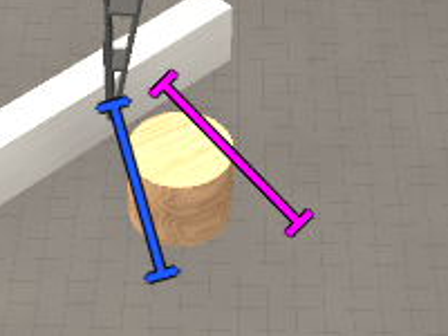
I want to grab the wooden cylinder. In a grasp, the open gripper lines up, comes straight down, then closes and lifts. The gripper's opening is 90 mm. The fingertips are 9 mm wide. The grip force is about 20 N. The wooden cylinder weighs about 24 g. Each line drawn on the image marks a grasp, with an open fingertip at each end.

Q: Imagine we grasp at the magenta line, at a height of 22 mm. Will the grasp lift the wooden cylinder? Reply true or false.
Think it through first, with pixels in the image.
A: Open fingertips: (163, 83) and (299, 223)
Way in: clear.
The fingers overlap it by 11 mm from their tips.
They only catch its edge, so the first finger pushes it aside.
Answer: false
